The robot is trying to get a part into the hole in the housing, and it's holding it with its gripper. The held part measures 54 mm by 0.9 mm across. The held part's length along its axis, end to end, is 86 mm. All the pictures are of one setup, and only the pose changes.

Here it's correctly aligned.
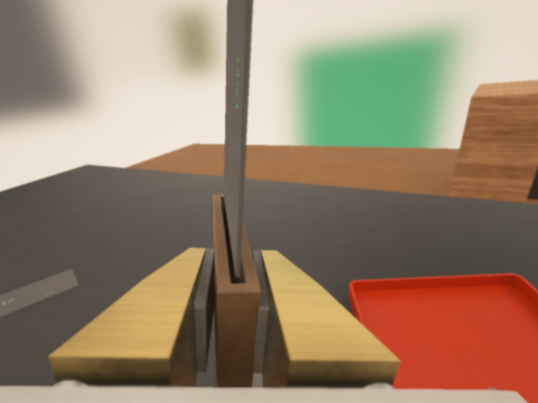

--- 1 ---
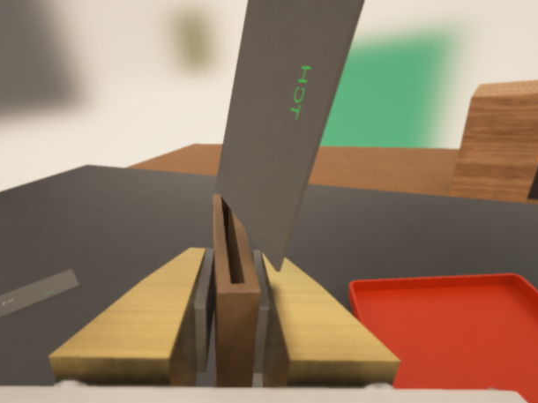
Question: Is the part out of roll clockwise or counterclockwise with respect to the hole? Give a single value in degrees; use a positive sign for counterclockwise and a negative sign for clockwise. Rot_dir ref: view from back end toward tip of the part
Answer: 13
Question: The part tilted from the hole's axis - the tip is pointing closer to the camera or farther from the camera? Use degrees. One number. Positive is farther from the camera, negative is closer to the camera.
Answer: 0
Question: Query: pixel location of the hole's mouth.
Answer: (229, 227)
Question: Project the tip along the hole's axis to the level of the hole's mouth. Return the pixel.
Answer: (239, 225)
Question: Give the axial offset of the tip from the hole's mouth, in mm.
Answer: 1.6 mm
